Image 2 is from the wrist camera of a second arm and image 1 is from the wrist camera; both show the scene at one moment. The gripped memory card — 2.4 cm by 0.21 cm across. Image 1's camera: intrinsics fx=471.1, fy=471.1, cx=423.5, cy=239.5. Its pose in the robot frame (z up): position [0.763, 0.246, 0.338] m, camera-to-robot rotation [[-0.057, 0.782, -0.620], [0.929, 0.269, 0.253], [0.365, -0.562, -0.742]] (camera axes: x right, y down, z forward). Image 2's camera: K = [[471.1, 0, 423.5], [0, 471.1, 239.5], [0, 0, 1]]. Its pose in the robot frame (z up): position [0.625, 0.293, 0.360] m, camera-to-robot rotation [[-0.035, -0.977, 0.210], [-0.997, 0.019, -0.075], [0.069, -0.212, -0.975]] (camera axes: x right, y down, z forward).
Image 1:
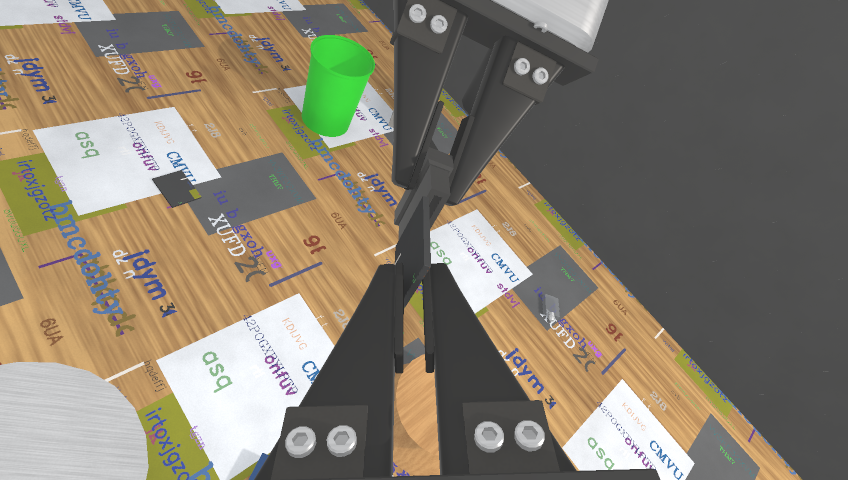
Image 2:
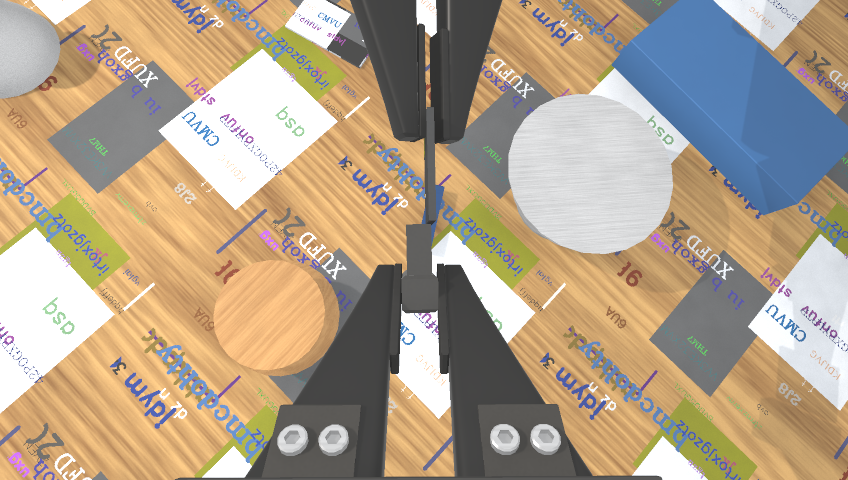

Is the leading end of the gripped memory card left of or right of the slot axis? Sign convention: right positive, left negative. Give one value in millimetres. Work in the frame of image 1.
-3.9

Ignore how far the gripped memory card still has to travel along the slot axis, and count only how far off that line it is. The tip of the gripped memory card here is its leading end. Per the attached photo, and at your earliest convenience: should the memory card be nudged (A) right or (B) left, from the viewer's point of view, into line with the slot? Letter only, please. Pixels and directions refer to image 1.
A

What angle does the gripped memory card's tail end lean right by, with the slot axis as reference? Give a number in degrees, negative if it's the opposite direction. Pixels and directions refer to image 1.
0

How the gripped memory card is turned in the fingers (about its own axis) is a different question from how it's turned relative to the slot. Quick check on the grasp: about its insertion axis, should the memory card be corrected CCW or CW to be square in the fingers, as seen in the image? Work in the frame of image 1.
CCW

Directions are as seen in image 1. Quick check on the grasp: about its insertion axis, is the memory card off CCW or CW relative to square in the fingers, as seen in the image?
CW

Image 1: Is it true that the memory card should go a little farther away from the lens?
Yes

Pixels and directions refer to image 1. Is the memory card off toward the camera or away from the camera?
toward the camera

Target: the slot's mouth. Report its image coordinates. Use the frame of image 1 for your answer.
(422, 223)

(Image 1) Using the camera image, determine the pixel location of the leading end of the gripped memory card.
(411, 222)

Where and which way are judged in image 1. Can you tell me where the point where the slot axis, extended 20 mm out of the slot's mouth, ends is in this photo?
(423, 263)

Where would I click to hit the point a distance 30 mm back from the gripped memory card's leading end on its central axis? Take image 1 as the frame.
(410, 288)

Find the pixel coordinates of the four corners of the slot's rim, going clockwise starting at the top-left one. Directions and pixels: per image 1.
(434, 195), (441, 197), (412, 248), (405, 246)

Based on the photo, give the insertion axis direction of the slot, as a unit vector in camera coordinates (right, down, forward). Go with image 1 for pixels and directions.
[-0.01, -0.66, 0.75]

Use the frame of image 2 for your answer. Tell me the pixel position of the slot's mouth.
(417, 226)

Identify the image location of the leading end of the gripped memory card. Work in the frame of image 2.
(430, 223)

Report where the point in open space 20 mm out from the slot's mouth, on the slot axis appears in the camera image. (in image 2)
(416, 160)

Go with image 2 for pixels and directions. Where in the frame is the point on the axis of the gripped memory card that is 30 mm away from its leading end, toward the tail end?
(428, 125)

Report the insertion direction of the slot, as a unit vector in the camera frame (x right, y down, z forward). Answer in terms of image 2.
[0.02, 1.00, -0.02]

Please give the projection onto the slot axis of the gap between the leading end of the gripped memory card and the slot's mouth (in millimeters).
0.9 mm

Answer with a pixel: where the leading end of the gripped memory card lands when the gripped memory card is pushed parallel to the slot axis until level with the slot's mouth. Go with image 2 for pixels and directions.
(430, 226)

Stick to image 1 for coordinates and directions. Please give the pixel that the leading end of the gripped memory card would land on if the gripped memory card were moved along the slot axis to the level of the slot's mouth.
(411, 220)
